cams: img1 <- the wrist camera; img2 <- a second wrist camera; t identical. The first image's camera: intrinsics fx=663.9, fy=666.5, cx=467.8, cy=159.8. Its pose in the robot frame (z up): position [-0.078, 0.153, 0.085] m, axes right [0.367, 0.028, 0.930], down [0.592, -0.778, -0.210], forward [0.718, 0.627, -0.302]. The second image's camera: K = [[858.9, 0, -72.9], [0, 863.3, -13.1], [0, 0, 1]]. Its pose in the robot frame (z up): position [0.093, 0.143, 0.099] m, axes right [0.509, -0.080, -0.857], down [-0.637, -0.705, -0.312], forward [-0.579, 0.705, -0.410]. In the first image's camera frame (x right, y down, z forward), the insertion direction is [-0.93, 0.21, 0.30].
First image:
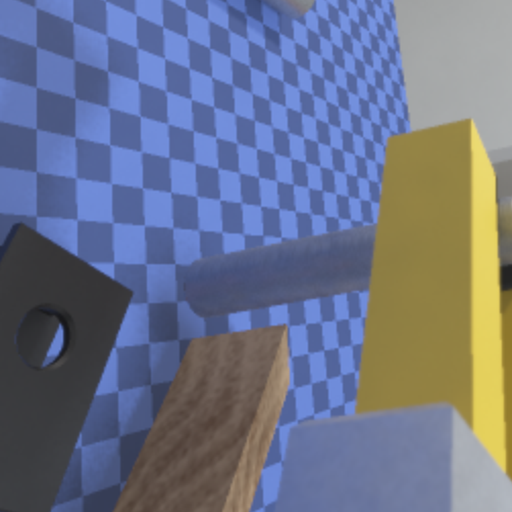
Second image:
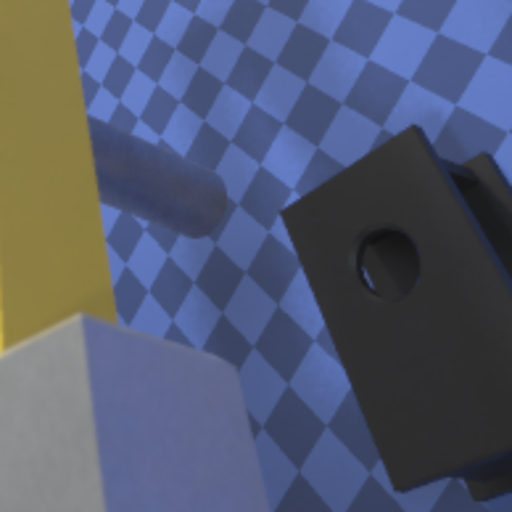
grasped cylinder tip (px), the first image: [201, 288]
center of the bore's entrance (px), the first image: [47, 336]
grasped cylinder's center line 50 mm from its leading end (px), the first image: [442, 243]
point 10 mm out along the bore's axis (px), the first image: [82, 330]
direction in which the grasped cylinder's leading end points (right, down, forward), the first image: [-0.95, 0.20, 0.22]
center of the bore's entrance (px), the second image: [383, 262]
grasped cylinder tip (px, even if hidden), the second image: [201, 204]
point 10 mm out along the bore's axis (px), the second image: [347, 251]
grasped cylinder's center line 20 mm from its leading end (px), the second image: [112, 166]
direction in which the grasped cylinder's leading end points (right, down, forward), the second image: [0.82, 0.39, 0.42]
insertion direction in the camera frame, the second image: [0.86, 0.31, 0.41]
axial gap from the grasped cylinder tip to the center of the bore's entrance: 41.7 mm
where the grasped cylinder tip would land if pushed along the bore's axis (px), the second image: [365, 251]
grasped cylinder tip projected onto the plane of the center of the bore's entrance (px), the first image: [44, 318]
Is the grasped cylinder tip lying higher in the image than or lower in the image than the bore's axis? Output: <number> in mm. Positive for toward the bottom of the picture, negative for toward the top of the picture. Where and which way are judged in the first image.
-4.0
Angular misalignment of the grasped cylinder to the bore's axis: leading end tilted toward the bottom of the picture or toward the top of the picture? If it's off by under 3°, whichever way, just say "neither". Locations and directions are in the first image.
neither
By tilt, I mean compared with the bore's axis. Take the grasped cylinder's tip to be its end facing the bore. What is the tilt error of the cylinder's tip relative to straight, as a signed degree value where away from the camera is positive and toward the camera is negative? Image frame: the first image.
-5°
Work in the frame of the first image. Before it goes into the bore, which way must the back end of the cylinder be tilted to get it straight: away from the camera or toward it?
The back end must be tilted 5° toward the camera.
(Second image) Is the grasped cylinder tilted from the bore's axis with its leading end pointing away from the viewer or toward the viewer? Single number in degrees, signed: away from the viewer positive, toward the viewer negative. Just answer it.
1
